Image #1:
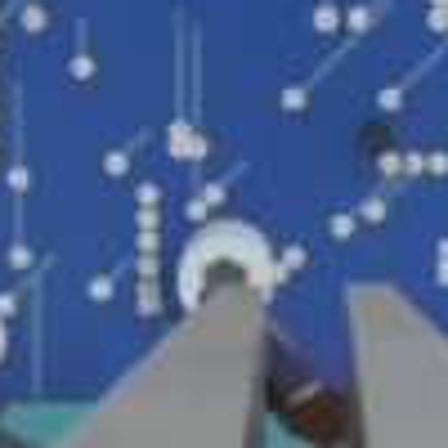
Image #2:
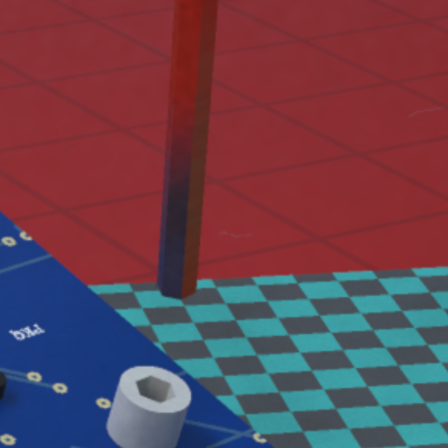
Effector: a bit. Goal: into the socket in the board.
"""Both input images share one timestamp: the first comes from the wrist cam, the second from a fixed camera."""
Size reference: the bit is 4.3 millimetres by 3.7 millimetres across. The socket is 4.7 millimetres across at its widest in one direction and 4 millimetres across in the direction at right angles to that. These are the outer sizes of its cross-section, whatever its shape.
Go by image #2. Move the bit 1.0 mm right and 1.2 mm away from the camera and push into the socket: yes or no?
No. Tilt the bit's back end 11 degrees right, pivoting on its leading end. Then make that move, and slide it straight in.
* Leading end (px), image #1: (220, 304)
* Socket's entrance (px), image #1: (224, 281)
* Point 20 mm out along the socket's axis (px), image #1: (216, 343)
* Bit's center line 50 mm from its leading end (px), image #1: (310, 406)
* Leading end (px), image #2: (176, 290)
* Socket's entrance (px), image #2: (155, 389)
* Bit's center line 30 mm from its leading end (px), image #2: (194, 30)
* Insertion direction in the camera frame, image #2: [-0.25, 0.73, 0.64]
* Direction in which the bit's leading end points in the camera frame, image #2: [-0.07, 0.76, 0.64]
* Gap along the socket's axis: 13.8 mm
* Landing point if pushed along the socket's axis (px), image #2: (145, 392)
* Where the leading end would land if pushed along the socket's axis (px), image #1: (225, 264)
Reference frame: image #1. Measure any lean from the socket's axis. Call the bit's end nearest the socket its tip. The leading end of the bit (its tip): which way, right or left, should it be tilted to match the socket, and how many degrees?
Right, 8°
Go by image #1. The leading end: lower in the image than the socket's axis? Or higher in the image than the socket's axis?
Higher
